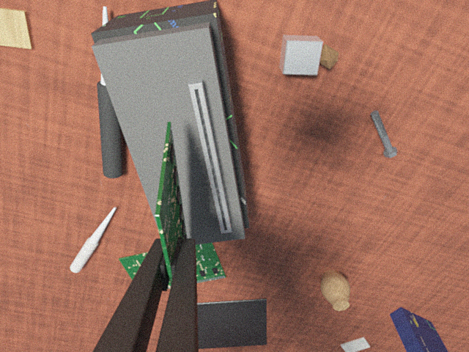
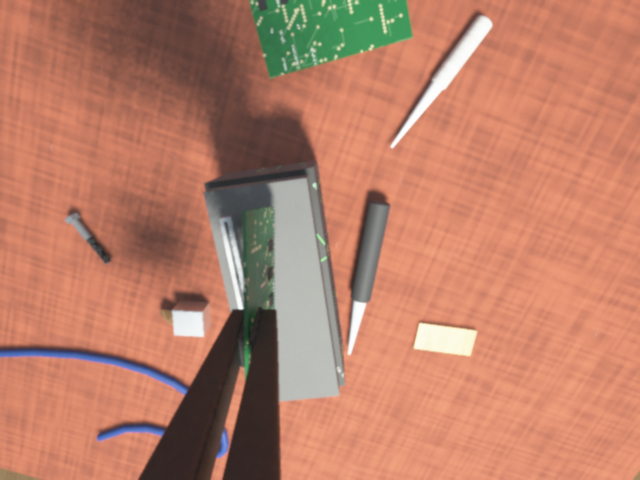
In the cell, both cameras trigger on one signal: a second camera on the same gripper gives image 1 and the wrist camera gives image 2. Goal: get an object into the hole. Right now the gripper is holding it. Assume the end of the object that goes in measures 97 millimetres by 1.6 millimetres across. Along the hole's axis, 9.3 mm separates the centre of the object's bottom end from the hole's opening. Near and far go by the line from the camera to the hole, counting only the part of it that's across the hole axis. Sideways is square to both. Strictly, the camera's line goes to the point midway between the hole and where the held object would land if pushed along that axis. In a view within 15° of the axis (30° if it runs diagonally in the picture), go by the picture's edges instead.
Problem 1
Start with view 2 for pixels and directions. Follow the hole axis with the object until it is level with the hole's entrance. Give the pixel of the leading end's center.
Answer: (276, 288)
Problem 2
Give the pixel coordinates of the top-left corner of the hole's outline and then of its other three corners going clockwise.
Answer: (224, 225), (228, 225), (259, 372), (256, 372)
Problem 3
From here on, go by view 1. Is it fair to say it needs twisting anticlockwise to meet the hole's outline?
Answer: Yes
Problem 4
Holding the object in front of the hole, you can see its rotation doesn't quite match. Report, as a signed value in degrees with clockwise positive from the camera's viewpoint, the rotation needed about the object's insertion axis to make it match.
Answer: -8 degrees
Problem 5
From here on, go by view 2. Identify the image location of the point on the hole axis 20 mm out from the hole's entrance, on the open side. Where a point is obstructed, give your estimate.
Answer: (234, 319)
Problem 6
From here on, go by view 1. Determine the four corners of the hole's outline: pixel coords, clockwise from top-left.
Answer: (195, 93), (198, 92), (227, 227), (224, 228)
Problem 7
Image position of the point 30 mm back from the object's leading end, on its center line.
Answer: (176, 234)
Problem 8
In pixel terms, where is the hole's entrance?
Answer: (213, 169)
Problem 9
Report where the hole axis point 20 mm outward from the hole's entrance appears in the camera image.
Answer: (212, 189)
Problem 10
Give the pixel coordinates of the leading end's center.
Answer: (179, 192)
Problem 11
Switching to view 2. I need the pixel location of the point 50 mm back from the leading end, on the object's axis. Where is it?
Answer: (251, 327)
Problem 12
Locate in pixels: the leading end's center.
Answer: (273, 295)
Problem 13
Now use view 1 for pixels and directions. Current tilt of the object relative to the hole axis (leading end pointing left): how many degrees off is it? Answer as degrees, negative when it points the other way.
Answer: 3
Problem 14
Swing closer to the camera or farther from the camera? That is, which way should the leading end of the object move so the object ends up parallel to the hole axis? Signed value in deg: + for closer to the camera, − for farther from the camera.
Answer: -9
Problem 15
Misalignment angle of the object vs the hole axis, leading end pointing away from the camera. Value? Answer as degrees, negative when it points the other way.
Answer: -9
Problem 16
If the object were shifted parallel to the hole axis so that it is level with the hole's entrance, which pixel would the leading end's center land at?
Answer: (181, 183)
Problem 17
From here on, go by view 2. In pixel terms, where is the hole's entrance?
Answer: (243, 303)
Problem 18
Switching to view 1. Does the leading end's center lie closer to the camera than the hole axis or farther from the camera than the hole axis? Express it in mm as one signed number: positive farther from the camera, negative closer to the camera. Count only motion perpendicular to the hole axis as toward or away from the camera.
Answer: 12.1
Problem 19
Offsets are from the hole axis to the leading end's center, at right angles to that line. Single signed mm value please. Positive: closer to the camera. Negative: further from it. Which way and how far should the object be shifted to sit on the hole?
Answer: 12.1
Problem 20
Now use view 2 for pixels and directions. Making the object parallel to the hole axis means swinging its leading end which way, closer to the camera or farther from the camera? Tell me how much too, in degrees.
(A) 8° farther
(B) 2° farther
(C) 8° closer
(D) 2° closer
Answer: C
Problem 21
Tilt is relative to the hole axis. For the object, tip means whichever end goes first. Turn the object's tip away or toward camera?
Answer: toward
